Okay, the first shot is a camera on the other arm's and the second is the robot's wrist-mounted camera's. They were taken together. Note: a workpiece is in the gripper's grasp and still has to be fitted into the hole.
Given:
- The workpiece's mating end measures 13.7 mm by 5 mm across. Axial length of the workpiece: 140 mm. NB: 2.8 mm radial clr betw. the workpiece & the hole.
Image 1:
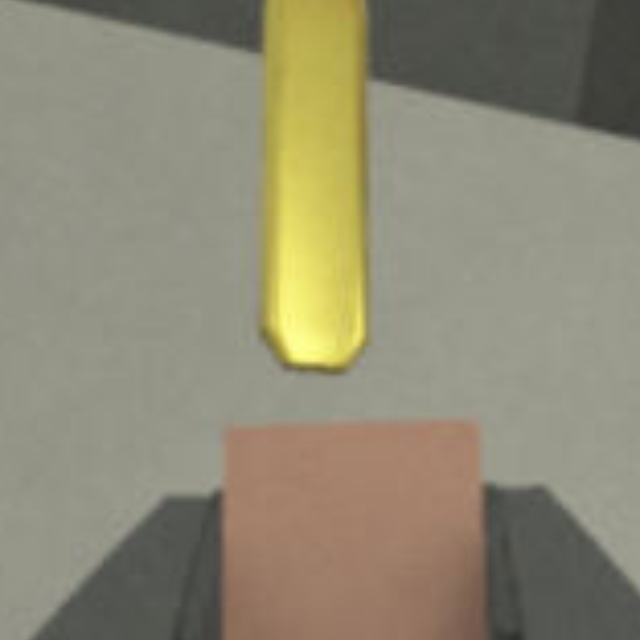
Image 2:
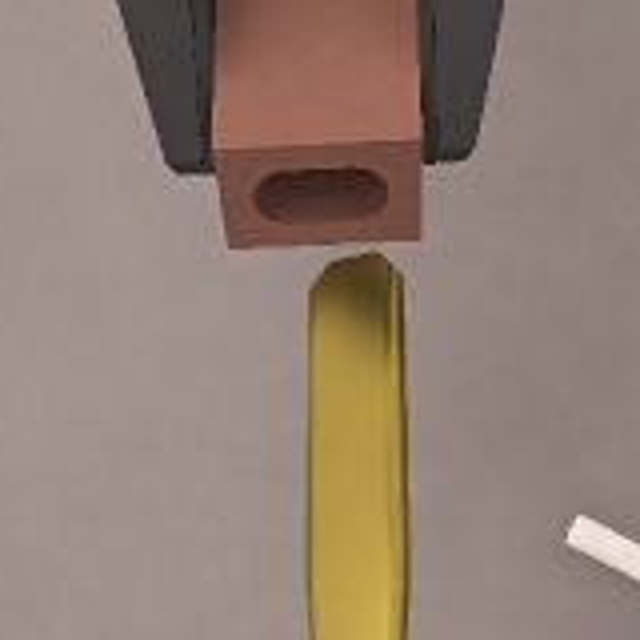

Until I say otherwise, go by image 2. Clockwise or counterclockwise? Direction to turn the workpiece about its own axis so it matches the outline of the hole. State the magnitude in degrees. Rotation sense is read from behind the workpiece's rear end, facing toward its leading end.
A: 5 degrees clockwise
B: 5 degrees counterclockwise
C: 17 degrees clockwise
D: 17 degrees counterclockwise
C
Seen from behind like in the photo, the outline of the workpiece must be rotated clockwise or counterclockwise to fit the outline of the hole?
clockwise
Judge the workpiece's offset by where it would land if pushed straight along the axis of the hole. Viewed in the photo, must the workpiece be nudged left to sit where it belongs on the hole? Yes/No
Yes
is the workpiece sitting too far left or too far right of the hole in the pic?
too far right
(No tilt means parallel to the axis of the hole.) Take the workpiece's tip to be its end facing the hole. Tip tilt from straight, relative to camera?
2° toward the camera.
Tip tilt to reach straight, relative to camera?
2° away from the camera.
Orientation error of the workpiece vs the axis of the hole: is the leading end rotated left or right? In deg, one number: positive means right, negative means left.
0
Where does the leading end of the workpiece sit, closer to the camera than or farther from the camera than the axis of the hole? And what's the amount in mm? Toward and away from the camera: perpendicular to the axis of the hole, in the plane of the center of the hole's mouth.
farther, 1 mm
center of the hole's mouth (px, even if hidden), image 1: (354,452)
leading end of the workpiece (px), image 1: (314,368)
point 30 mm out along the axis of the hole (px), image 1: (350,224)
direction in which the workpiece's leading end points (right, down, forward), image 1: [0.00, 0.94, -0.34]
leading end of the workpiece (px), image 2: (355,263)
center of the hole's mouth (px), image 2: (321,196)
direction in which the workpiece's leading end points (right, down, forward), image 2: [0.00, -0.92, 0.39]
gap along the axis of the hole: 11 mm
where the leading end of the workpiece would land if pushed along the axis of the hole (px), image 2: (354,199)
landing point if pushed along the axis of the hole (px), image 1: (315,456)
